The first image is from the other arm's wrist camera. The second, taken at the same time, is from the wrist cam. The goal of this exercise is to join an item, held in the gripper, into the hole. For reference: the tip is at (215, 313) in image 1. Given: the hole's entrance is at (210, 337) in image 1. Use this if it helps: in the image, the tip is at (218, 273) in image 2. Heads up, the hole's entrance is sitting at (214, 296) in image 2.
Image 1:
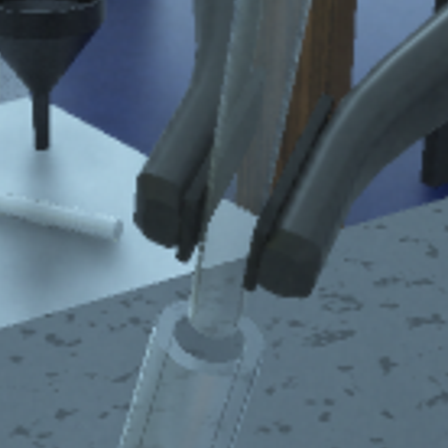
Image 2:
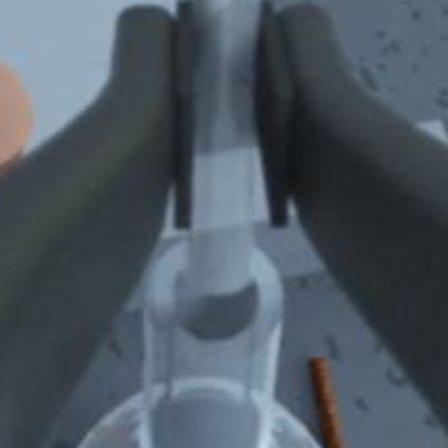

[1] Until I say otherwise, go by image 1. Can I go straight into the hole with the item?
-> No. Tilt the item's rear end 3 deg right and 23 deg farther from the camera, pivoting on its tip. Then guide it straight in.
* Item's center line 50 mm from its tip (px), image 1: (254, 105)
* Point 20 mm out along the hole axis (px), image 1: (244, 228)
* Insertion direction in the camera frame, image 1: [-0.25, 0.81, 0.53]
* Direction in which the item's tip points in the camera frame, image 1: [-0.11, 0.57, 0.81]
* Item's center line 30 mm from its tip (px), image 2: (225, 30)
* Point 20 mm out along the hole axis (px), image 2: (222, 186)
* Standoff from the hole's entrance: 4 mm
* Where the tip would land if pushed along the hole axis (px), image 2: (216, 296)
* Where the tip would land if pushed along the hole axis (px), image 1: (208, 336)
